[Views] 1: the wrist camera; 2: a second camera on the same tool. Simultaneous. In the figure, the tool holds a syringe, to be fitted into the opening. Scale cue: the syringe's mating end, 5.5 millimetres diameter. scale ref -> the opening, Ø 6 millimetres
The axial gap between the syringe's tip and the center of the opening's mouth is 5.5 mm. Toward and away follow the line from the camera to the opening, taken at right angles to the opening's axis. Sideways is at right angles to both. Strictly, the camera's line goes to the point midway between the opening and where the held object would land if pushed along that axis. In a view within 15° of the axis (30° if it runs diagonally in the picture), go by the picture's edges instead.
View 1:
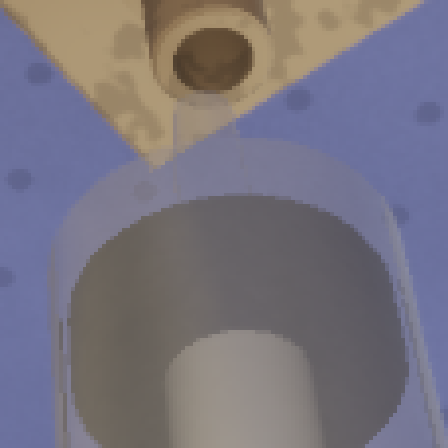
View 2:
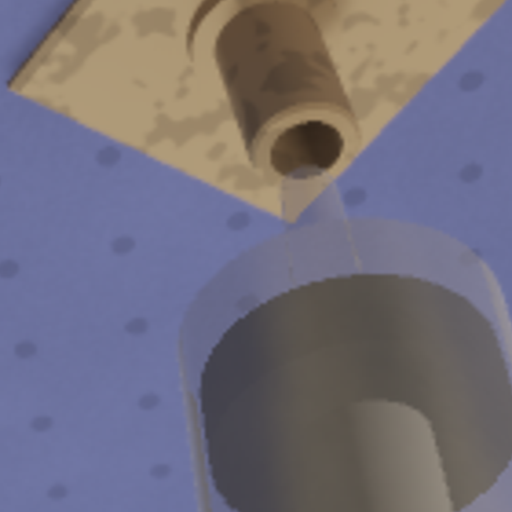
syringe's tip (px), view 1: (202, 114)
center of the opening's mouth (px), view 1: (213, 60)
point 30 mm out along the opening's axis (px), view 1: (263, 319)
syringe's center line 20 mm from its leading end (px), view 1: (228, 309)
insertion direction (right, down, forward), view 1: [0.03, -0.59, 0.81]
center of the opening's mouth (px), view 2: (306, 150)
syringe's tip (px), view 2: (307, 187)
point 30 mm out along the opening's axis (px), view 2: (410, 425)
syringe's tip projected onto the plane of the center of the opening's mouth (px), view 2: (290, 142)
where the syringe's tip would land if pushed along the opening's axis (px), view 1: (194, 73)
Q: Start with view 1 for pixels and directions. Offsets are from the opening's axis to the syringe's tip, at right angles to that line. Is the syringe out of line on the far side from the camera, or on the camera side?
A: On the far side from the camera, 1 mm.
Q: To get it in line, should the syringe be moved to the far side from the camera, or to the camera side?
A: To the camera side, 1 mm.
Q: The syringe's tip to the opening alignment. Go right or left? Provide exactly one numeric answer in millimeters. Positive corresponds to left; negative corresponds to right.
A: -2
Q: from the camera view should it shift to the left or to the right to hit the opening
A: to the right
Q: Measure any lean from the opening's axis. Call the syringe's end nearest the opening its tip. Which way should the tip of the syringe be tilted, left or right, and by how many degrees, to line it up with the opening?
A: Left, 1.7 degrees
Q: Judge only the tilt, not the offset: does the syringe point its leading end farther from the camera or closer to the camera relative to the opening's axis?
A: closer
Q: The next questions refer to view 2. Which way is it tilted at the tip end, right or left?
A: right
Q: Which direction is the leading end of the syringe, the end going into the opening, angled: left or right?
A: right
